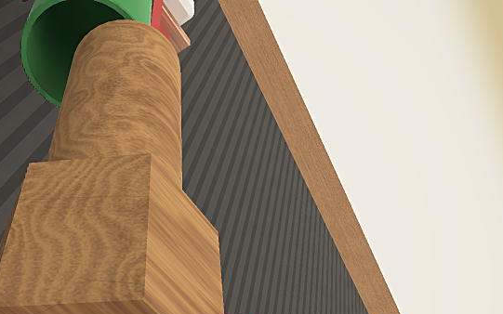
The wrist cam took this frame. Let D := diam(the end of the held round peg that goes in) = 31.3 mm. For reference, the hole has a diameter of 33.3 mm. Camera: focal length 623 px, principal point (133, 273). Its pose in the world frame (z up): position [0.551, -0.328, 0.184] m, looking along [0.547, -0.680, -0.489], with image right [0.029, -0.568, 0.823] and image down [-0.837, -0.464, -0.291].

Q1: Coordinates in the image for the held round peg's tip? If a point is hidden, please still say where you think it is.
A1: (126, 74)
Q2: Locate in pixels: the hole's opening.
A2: (83, 57)
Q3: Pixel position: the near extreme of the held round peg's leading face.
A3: (136, 21)
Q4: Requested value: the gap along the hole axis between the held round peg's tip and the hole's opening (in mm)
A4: 3.4
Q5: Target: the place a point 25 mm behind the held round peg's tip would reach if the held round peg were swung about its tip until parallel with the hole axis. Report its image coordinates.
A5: (120, 119)
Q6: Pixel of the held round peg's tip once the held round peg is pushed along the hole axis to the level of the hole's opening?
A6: (126, 68)
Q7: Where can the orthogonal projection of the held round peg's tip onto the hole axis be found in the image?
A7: (82, 62)
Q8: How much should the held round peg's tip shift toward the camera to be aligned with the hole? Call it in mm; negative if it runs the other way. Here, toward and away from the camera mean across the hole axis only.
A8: 0.6
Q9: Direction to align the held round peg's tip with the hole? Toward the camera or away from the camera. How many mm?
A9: 0.6 mm toward
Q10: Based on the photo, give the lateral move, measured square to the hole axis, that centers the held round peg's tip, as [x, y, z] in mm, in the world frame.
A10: [0.9, 9.4, -8.6]
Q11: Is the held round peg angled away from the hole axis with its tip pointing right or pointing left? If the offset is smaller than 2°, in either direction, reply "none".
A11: none
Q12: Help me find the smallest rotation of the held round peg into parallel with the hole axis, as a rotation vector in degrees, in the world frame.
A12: [0, 0, 0]
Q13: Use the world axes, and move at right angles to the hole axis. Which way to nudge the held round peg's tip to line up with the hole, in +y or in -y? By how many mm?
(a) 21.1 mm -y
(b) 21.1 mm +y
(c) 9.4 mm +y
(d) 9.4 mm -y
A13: c
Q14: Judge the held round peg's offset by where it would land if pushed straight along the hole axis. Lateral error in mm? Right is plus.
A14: 12.7 mm
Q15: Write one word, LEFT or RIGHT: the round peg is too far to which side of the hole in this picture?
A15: RIGHT
